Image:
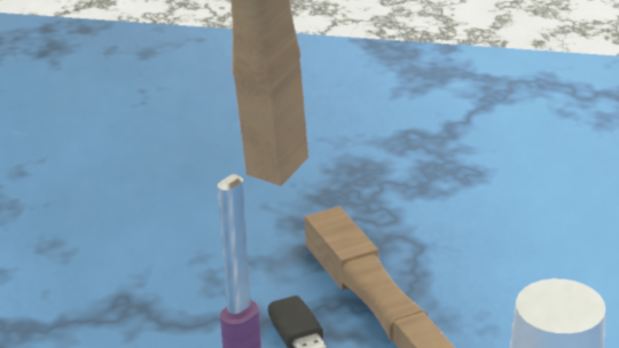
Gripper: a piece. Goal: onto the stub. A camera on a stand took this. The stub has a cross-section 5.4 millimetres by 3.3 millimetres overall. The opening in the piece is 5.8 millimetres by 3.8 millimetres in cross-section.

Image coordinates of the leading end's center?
[277, 166]

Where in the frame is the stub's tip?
[230, 179]

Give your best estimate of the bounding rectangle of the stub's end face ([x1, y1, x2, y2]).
[221, 174, 238, 183]

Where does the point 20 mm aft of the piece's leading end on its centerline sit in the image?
[268, 80]

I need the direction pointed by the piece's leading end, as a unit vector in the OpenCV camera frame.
[0.00, 0.77, 0.63]

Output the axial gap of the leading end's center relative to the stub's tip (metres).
0.0015

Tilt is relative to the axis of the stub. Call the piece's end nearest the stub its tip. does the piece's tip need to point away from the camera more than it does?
no

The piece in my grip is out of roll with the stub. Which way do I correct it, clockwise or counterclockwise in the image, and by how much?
Clockwise, by 8°.

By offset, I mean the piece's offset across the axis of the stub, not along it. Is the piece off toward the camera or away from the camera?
away from the camera

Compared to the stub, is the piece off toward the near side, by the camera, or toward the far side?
Toward the far side, 1.3 mm.

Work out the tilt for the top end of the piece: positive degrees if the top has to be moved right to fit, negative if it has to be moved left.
+3°

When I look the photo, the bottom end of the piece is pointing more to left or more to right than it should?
right
